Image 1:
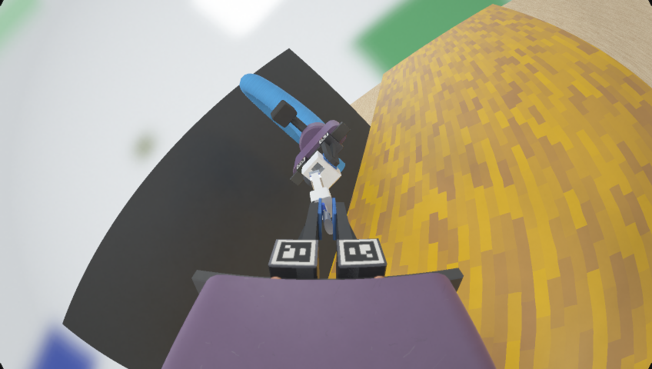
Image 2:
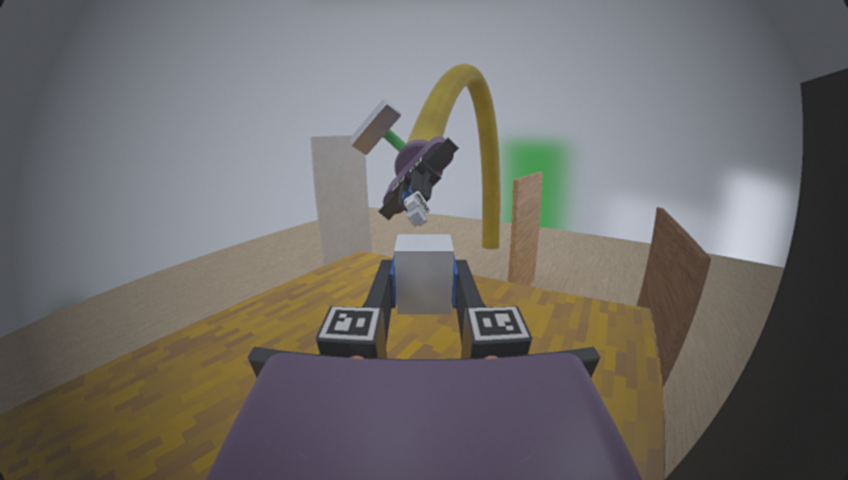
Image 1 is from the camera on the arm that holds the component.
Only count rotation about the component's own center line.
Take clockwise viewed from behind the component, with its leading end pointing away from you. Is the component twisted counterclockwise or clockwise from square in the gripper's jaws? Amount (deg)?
Counterclockwise, 13°
